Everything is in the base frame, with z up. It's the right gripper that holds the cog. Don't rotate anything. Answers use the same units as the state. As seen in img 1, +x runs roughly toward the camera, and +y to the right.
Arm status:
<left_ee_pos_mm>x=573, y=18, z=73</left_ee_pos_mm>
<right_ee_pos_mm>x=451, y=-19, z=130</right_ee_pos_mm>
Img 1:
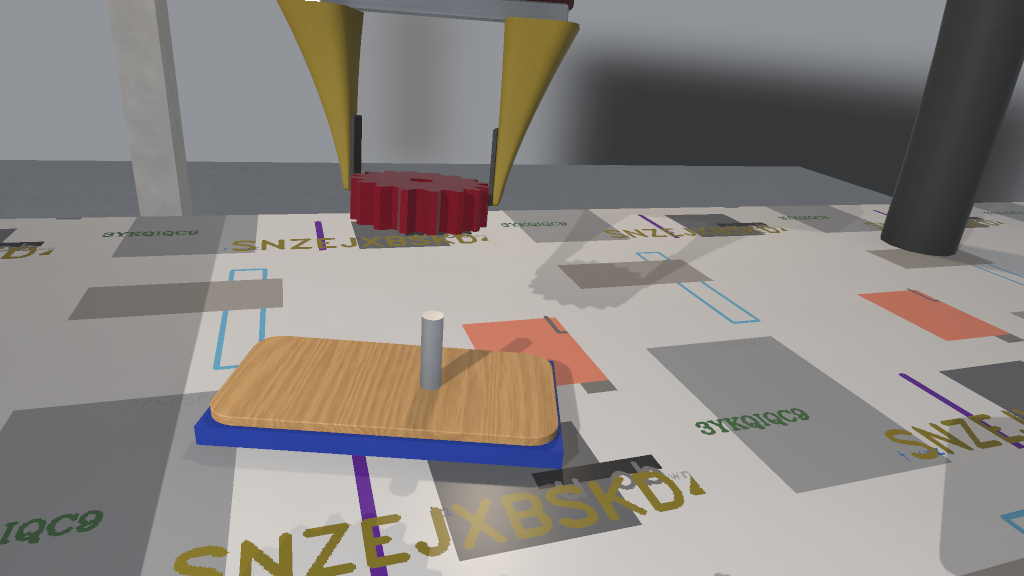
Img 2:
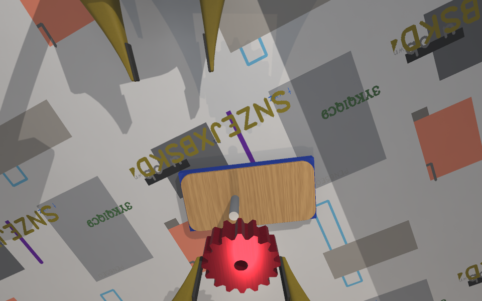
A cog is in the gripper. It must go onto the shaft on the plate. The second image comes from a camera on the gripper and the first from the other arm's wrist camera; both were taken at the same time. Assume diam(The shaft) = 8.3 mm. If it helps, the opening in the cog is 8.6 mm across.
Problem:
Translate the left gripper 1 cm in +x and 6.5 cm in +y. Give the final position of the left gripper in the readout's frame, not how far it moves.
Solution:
x=583, y=83, z=73
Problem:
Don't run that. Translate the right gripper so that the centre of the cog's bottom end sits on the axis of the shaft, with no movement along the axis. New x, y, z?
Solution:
x=453, y=-13, z=130
